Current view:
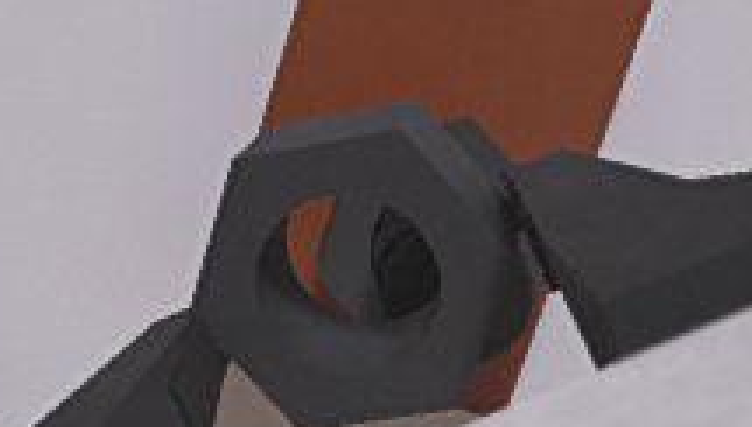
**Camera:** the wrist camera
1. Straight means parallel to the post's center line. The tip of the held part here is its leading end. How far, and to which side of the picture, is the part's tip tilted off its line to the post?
9.7° to the right

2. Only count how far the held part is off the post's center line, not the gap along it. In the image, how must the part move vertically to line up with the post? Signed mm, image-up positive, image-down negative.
-8 mm

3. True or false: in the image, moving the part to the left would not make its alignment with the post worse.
False

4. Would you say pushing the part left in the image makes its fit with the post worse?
Yes

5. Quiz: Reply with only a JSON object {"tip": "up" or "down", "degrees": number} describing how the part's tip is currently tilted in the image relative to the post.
{"tip": "up", "degrees": 5.8}

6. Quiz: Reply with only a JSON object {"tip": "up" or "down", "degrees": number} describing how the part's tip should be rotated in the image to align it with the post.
{"tip": "down", "degrees": 5.8}
